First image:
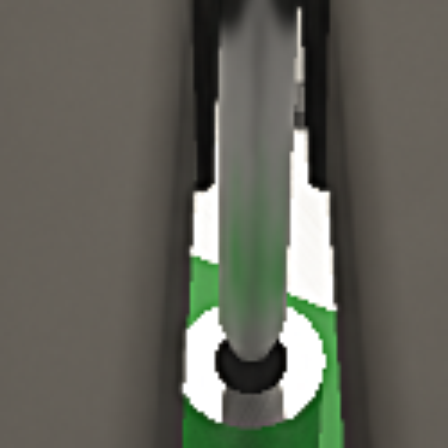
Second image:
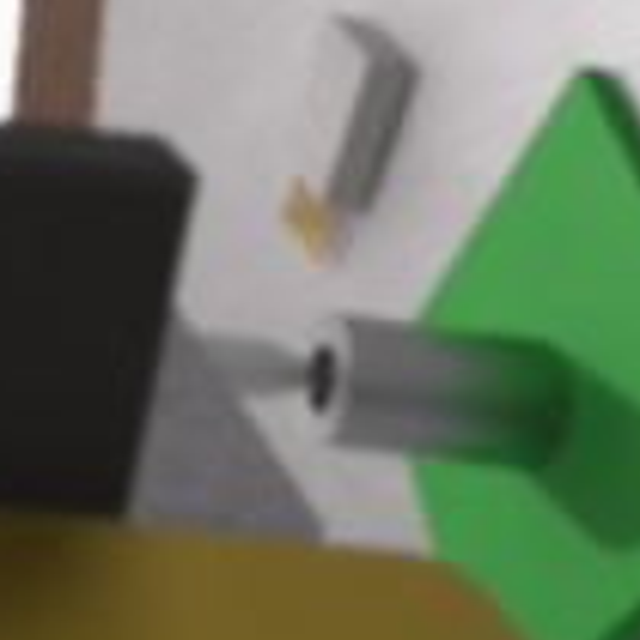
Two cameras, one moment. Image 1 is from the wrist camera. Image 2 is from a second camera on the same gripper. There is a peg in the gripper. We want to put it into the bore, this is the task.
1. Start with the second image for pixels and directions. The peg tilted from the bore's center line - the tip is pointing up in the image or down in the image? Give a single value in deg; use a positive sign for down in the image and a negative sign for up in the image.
0.0
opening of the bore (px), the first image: (251, 360)
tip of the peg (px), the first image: (251, 344)
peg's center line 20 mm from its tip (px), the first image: (254, 201)
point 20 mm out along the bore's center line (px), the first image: (254, 219)
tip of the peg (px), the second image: (301, 374)
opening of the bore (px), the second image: (321, 378)
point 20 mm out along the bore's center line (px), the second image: (140, 355)
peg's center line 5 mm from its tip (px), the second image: (256, 369)
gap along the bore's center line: 2.2 mm
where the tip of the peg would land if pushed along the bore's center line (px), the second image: (320, 377)
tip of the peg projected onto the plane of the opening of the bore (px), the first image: (251, 358)
